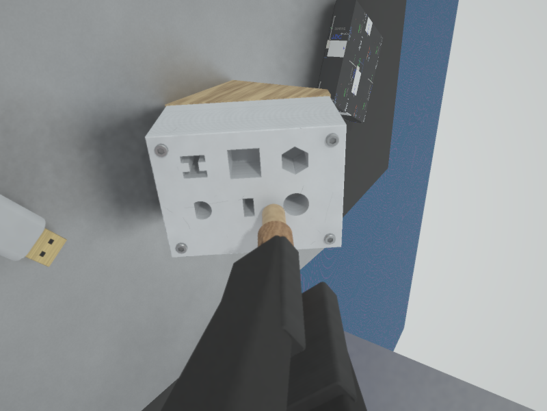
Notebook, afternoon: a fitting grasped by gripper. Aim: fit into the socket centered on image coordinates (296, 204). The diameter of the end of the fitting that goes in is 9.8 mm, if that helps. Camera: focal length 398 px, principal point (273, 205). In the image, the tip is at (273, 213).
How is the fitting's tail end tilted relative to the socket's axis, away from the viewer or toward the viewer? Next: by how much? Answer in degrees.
0.0 degrees
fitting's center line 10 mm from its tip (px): (274, 226)
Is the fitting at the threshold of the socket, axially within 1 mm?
no
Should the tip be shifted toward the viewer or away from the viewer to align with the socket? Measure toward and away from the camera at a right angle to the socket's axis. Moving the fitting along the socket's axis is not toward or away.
toward
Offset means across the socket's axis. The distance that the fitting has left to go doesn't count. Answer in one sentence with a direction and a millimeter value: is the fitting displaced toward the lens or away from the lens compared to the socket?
It is displaced 1.3 mm away from the lens.
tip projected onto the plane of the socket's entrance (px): (273, 209)
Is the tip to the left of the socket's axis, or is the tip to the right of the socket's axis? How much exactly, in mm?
10.1 mm left
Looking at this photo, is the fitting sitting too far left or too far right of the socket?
It's sitting too far left.
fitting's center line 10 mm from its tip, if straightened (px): (274, 226)
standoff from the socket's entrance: 2.9 mm
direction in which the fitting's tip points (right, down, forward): [-0.04, -0.50, 0.87]
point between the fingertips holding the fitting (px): (285, 283)
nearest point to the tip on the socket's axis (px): (296, 208)
